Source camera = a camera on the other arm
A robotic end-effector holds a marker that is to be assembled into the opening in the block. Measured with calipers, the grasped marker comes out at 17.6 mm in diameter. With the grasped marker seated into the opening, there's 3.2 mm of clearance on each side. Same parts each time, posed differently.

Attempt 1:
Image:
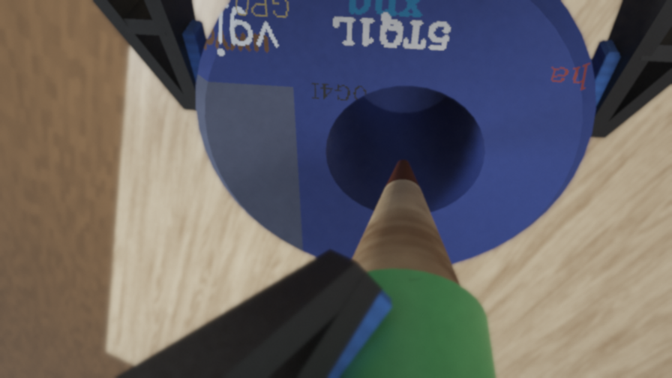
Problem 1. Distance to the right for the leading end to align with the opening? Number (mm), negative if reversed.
0.0
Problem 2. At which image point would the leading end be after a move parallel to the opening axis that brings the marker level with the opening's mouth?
(403, 157)
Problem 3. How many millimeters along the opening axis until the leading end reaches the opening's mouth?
1.8 mm

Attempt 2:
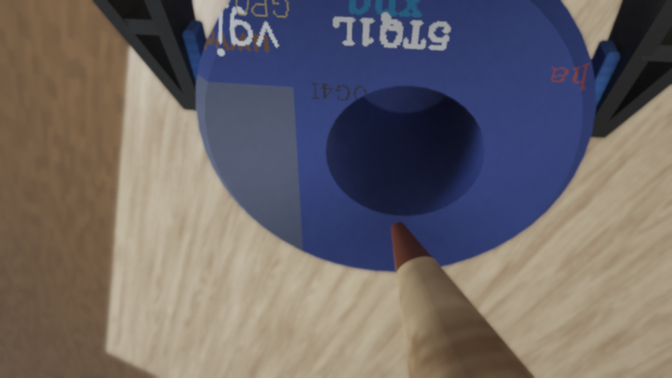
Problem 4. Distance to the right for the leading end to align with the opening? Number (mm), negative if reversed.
0.6
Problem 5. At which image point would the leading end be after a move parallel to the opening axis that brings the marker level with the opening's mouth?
(399, 167)
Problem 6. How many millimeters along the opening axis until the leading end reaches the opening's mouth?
13.4 mm

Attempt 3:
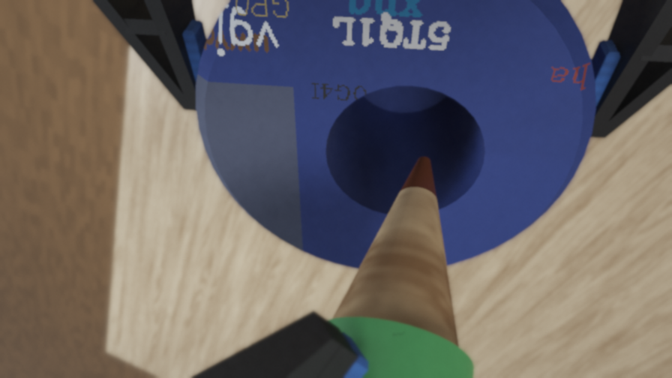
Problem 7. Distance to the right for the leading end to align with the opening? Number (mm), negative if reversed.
-3.1
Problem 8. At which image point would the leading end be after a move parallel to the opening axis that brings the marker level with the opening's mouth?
(423, 148)
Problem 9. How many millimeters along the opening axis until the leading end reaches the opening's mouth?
3.1 mm
